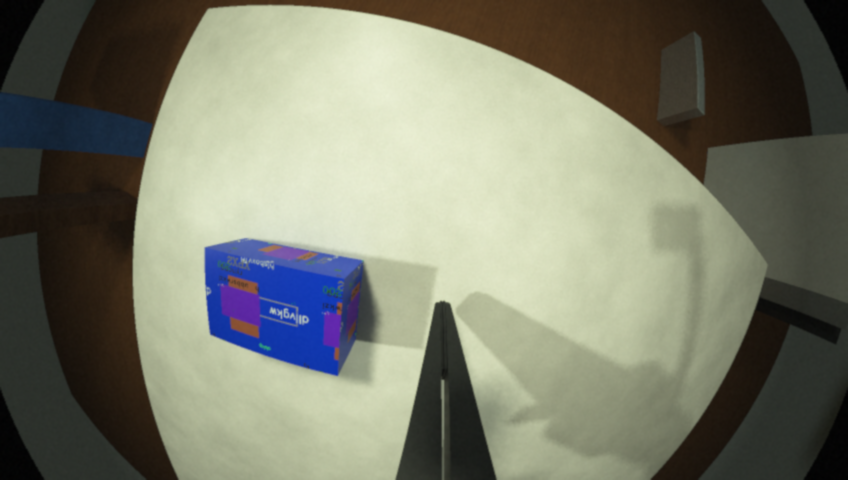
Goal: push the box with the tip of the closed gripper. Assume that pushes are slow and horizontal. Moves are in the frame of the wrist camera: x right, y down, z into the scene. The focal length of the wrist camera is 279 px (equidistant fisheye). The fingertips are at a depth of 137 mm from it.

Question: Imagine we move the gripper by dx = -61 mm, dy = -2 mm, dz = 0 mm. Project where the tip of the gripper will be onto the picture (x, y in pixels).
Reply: (324, 301)

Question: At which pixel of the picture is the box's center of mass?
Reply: (282, 299)

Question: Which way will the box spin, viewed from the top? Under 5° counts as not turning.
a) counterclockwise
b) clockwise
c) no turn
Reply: c

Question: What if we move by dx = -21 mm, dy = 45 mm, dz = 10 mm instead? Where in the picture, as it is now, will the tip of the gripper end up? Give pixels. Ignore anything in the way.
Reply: (403, 377)

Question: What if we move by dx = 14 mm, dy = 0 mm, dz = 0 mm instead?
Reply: (469, 308)

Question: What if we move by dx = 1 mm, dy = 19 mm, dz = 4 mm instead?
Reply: (441, 340)

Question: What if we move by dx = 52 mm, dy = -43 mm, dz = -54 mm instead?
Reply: (599, 216)
